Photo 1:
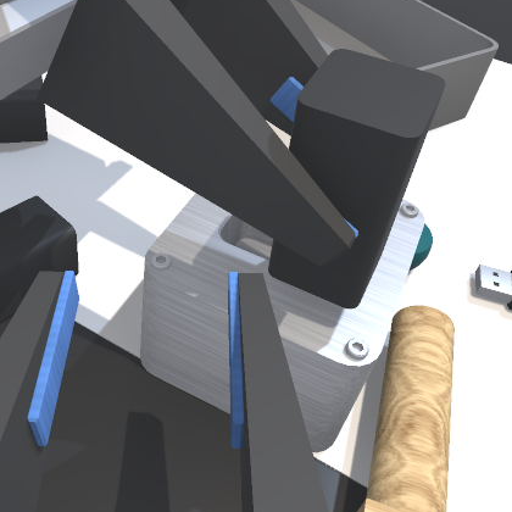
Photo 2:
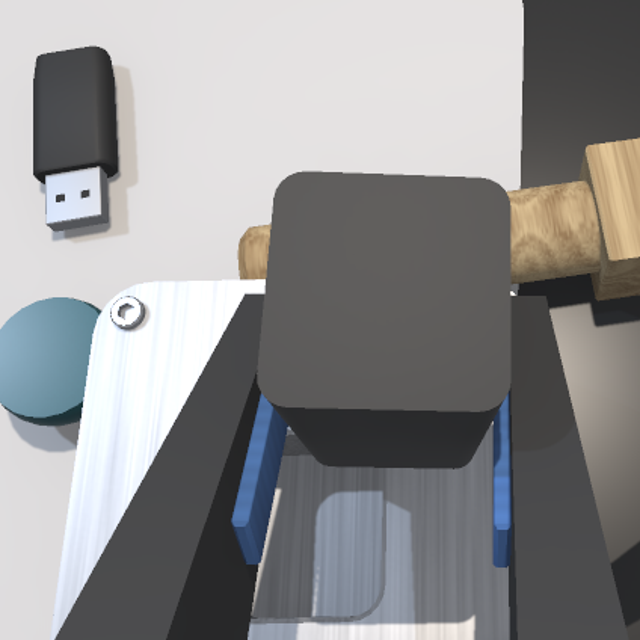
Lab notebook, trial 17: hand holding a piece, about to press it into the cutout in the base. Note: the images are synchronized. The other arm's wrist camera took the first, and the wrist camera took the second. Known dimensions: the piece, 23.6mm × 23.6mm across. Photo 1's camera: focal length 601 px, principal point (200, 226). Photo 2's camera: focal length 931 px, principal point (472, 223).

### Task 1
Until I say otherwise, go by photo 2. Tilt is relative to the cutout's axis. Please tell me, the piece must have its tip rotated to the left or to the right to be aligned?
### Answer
To the right.
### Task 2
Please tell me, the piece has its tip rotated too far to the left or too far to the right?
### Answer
Too far to the left.
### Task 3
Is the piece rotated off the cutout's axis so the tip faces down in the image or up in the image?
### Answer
up
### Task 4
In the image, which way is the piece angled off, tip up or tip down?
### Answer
Tip up
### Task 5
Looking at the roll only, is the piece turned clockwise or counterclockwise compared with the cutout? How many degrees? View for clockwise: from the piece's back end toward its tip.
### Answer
clockwise, 2°
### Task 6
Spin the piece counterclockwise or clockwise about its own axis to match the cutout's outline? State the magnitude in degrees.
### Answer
counterclockwise, 2°
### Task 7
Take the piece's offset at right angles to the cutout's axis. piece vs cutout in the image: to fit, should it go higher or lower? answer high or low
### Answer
low
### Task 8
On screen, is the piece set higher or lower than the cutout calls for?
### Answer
higher
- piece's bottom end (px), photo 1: (325, 260)
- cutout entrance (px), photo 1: (275, 226)
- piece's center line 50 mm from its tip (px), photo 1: (372, 91)
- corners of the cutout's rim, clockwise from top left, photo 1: (251, 186), (331, 217), (302, 272), (215, 236)
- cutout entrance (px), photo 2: (294, 522)
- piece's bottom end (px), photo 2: (396, 385)
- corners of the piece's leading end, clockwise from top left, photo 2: (320, 305), (476, 310), (475, 469), (309, 466)
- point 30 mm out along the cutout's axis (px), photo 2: (246, 500)
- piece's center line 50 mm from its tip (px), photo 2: (389, 288)
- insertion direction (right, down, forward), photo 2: [0.01, 0.38, 0.92]
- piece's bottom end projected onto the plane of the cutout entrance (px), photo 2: (401, 399)
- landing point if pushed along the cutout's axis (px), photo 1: (316, 286)
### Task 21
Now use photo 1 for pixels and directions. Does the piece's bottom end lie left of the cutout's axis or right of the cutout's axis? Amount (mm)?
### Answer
right, 15.5 mm
